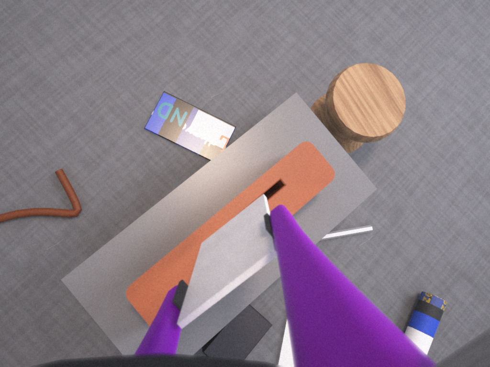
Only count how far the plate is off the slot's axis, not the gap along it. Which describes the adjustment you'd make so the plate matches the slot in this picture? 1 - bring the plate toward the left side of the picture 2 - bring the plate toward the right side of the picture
2
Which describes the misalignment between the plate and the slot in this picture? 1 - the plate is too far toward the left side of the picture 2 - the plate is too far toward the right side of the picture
1
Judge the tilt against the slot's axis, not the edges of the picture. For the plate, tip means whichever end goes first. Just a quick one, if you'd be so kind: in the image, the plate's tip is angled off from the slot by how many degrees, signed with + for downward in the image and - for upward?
-19°
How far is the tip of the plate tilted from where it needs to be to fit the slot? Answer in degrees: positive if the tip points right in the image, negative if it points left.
+7°
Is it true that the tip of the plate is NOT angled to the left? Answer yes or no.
yes
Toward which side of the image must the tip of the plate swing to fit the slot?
Left
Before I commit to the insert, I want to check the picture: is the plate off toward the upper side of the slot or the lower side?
It's off toward the lower side in the picture.
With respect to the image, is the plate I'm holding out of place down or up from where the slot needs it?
down
